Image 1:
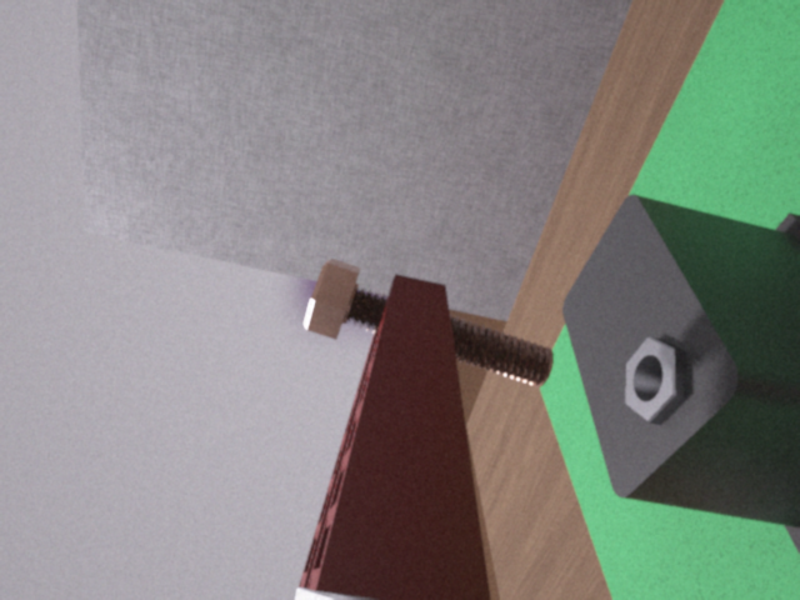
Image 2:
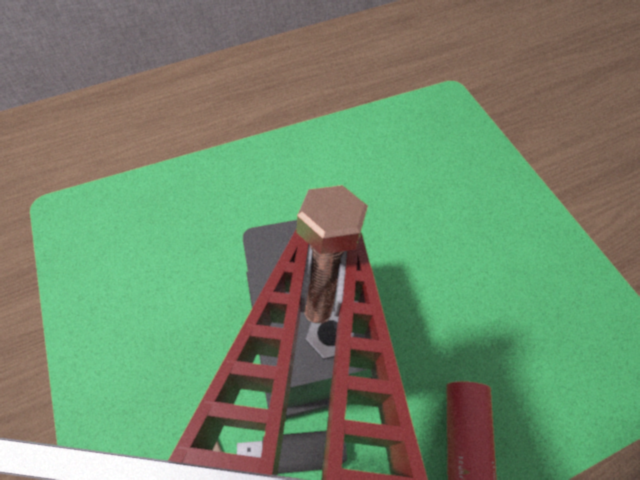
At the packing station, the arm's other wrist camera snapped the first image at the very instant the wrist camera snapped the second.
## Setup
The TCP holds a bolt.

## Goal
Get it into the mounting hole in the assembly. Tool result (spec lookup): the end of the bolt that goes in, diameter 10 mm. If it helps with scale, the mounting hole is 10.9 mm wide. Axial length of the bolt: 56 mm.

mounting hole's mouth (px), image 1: (647, 378)
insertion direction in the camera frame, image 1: [0.97, 0.20, 0.13]
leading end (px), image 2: (317, 311)
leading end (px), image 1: (544, 368)
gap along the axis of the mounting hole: 22 mm
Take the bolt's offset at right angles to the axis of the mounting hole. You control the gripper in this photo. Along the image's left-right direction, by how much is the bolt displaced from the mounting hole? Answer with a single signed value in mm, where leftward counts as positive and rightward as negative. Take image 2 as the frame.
+6 mm
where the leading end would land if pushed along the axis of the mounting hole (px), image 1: (632, 385)
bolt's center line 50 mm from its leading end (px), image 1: (339, 299)
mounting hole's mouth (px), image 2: (330, 333)
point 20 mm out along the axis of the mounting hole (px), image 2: (334, 316)
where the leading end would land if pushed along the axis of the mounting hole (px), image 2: (315, 330)
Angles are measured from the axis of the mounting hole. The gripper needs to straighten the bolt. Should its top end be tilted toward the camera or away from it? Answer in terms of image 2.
toward
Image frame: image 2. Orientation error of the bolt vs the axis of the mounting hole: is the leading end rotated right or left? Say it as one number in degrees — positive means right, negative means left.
-1
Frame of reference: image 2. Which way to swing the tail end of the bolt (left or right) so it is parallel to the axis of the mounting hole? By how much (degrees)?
left, 1 deg
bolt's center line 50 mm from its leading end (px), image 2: (331, 222)
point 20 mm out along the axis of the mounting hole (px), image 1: (566, 361)
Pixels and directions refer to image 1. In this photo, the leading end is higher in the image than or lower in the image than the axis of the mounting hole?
lower
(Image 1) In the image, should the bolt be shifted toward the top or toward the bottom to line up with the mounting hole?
Toward the top
